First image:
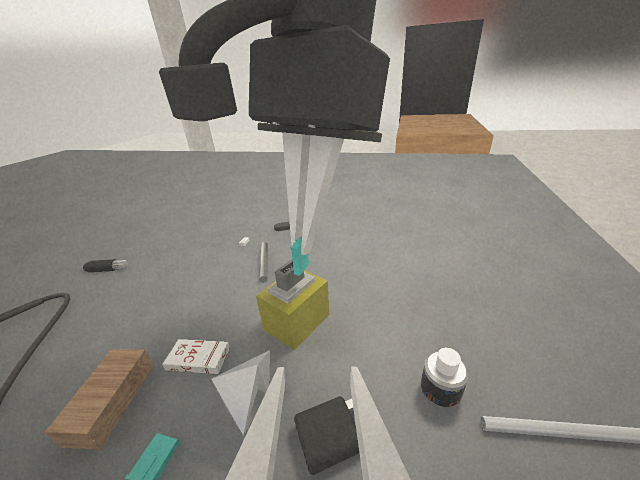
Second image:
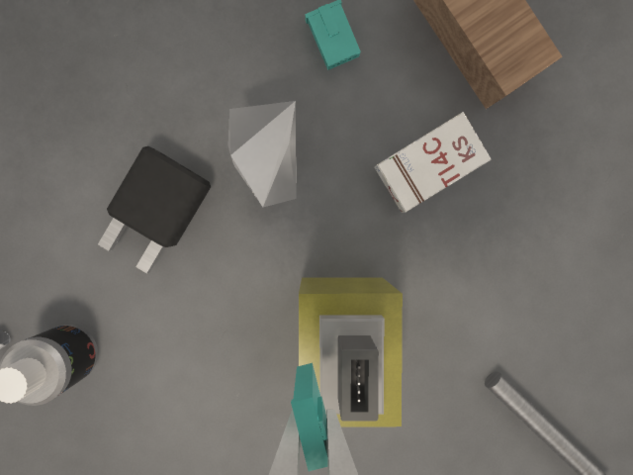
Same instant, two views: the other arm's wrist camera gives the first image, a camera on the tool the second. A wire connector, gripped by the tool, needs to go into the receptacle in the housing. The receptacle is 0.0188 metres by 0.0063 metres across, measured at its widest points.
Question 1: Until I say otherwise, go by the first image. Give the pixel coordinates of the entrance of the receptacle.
(288, 266)
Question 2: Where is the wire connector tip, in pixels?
(301, 269)
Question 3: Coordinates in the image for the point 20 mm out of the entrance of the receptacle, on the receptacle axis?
(286, 248)
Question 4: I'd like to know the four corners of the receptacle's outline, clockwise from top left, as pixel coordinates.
(279, 270), (293, 260), (298, 263), (284, 273)
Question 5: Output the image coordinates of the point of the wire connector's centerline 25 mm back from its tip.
(299, 245)
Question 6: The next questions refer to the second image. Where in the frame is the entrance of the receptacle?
(359, 385)
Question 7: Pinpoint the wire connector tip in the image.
(310, 389)
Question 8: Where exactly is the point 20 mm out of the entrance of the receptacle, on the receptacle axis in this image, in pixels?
(367, 413)
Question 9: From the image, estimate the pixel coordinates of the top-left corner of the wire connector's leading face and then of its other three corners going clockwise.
(296, 366), (312, 362), (325, 412), (309, 416)
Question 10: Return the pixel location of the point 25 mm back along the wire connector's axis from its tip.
(310, 428)
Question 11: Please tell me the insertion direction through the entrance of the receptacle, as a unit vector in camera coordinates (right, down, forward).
[-0.01, -0.04, 1.00]
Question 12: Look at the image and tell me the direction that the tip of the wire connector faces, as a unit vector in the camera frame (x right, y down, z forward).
[-0.01, -0.04, 1.00]
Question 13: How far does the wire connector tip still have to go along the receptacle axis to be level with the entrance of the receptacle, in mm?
4.5 mm
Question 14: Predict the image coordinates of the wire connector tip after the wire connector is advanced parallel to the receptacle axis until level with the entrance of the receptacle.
(311, 384)
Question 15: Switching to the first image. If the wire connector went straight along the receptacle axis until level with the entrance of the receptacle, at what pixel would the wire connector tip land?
(302, 273)
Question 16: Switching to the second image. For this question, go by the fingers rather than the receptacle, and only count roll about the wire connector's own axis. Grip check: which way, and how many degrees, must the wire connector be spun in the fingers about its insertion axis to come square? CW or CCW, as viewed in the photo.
CW 14°
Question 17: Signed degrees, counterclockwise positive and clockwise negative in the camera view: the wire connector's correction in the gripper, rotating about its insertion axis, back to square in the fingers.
-14°
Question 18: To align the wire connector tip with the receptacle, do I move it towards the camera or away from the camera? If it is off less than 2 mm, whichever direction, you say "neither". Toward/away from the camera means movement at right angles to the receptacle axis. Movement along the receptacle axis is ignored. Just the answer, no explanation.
Away
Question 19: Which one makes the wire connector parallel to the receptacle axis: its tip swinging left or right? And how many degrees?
0°
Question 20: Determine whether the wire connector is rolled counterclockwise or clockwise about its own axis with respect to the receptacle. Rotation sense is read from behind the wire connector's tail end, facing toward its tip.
Counterclockwise
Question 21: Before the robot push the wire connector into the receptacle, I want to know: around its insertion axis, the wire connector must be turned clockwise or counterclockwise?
Clockwise
